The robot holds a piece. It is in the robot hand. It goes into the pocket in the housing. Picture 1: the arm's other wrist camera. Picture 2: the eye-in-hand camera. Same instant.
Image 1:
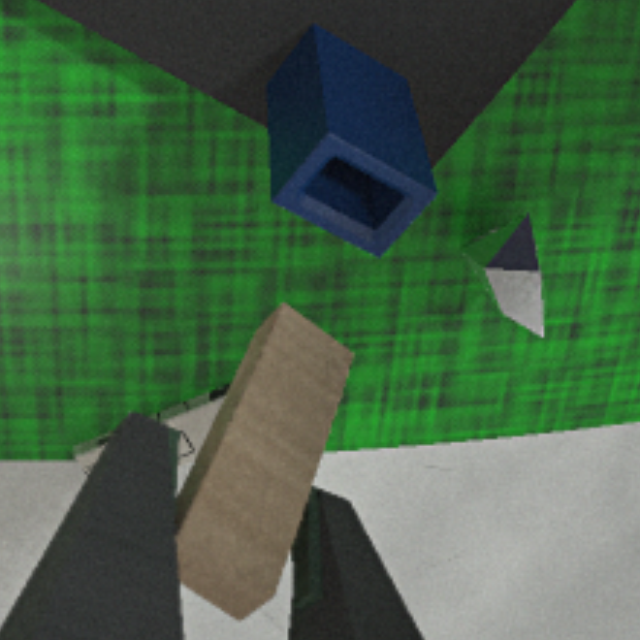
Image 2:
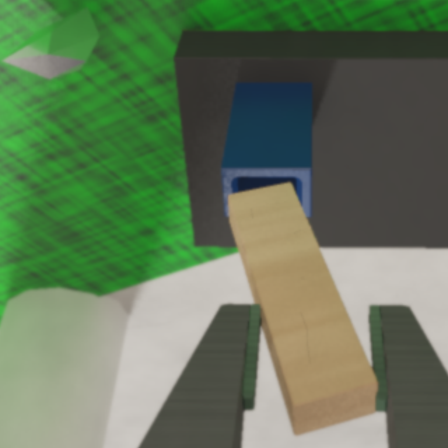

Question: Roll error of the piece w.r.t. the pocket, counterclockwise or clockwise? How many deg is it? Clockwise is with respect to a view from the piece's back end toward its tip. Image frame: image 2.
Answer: 0°
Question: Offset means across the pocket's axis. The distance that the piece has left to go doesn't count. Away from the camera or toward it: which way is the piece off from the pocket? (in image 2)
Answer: toward
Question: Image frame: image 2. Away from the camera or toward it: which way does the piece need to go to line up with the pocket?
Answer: away
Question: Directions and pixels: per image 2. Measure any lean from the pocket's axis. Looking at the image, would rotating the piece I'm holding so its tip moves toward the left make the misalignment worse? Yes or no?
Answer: Yes
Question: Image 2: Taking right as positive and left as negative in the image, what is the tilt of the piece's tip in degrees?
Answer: -17°
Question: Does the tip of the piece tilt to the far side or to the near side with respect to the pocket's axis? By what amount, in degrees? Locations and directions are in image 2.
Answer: Far side, 3°
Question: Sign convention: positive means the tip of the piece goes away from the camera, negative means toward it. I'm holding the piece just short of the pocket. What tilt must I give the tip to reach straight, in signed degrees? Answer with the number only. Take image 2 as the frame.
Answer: -3
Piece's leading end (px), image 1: [305, 342]
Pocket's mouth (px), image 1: [355, 199]
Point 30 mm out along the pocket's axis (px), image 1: [373, 318]
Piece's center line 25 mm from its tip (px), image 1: [267, 438]
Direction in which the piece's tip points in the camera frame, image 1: [0.28, -0.34, 0.90]
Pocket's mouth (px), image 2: [267, 193]
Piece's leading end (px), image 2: [260, 201]
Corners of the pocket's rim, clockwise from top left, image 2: [236, 180], [296, 180], [297, 207], [238, 206]
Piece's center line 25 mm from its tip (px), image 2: [290, 283]
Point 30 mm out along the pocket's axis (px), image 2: [259, 284]
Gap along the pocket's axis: 20.8 mm
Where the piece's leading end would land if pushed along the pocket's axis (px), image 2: [266, 144]
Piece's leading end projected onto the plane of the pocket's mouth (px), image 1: [299, 261]
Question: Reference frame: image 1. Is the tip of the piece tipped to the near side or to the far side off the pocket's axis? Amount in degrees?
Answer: Far side, 10°
